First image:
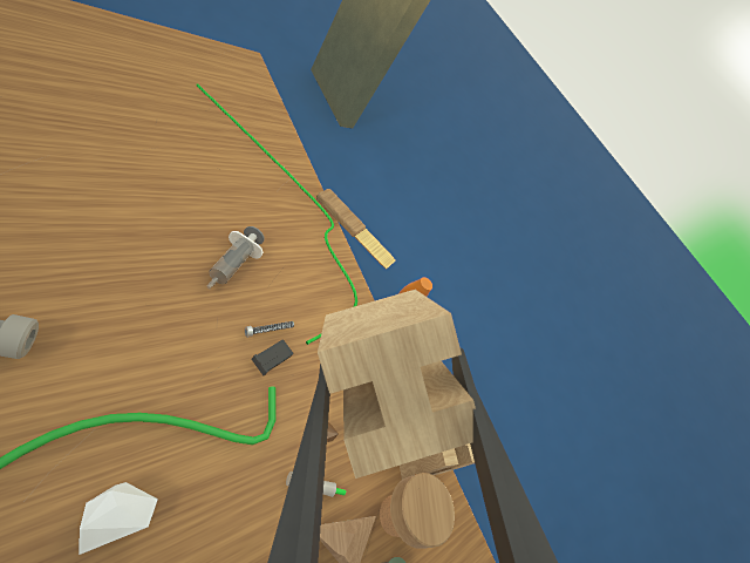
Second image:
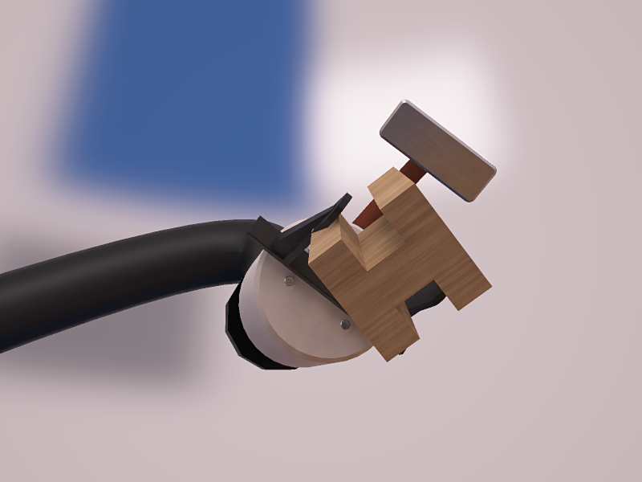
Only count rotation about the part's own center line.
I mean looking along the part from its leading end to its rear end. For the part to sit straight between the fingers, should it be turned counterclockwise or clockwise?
counterclockwise
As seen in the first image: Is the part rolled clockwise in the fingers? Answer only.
no
